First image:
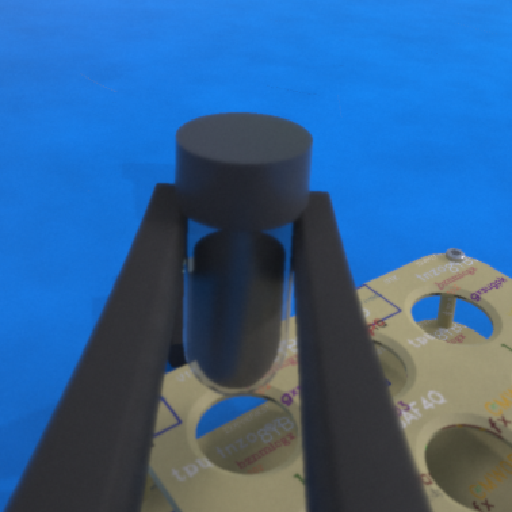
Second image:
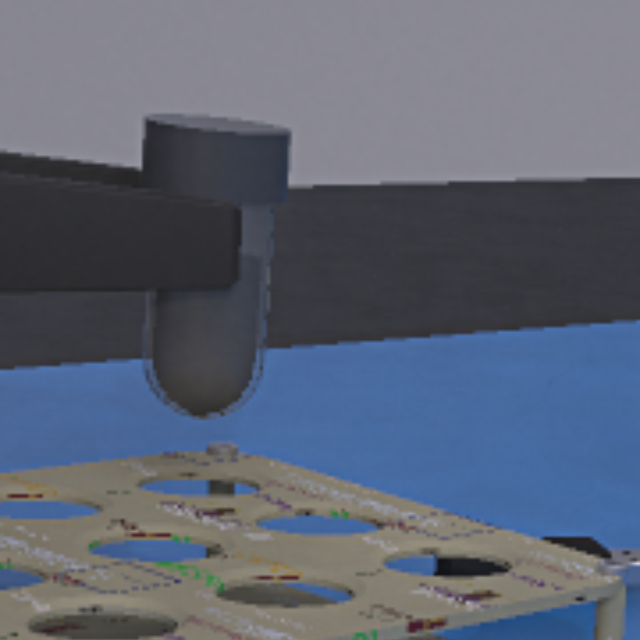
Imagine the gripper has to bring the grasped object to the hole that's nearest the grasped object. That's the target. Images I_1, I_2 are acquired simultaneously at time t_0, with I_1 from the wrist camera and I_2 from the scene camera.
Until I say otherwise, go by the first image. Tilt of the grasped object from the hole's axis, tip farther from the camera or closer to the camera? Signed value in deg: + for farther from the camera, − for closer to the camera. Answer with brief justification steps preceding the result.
If it were straight, the grasped object would be seen about 48° from end-on
It's seen about 50° from end-on
Its upper end leans 50 - 48 = 2° farther from the camera, so its tip points closer to the camera
Answer: -2

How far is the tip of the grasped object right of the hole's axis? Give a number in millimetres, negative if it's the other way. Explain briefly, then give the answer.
Tip at [234, 381], hole at [247, 426]
Gap along the axis ≈ 11.4 mm
Pushed straight in, it lands at [231, 425]
Its miss has a component of 16.0 px left
Scale that way ≈ 4.71 px/mm
Offset = 16.0 / 4.71 = 3.4 mm
Answer: -3.4

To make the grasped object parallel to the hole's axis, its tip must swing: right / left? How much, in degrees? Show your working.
Tip at [234, 381]
50 mm back along its center line: [243, 158]
If it were straight, that would be at [247, 162]
The difference has a component of 4.0 px left
At about 5.31 px/mm, that's 4.0 / 5.31 = 0.8 mm
Its upper end leans asin(0.8 / 50) = 1° that way, so its tip points right
Answer: left, 1°
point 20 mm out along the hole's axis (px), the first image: [252, 347]
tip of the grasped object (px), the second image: [200, 416]
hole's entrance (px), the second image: [199, 480]
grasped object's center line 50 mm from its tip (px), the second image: [216, 149]
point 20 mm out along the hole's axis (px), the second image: [202, 374]
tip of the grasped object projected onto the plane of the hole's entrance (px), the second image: [198, 476]

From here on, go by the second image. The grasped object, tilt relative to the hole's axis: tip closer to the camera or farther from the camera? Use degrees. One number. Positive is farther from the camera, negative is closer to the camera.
-1
